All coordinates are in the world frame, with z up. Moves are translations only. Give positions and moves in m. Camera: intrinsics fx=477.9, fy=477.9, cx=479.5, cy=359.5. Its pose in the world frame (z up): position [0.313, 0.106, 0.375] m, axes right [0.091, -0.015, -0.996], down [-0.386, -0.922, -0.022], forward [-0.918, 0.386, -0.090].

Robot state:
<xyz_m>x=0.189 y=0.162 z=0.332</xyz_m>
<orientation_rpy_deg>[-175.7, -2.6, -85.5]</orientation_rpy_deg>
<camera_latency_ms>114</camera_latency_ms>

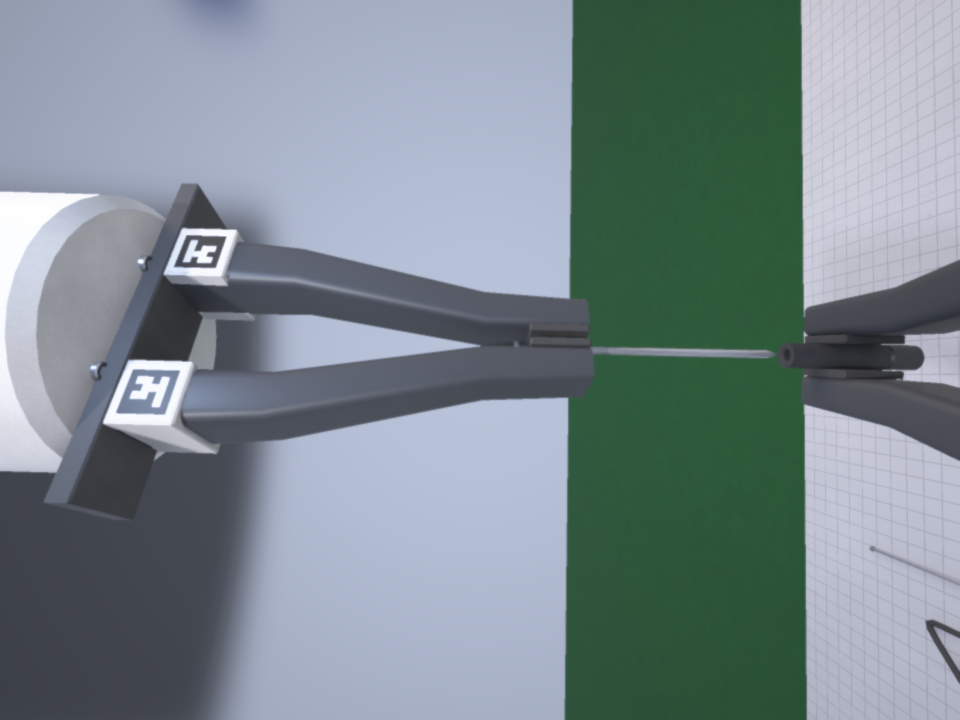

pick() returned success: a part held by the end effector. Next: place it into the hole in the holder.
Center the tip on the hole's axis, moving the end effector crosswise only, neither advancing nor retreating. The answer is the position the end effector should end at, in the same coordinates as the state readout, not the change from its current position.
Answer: x=0.189 y=0.162 z=0.332
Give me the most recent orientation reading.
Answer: [-175.7, -2.6, -85.5]
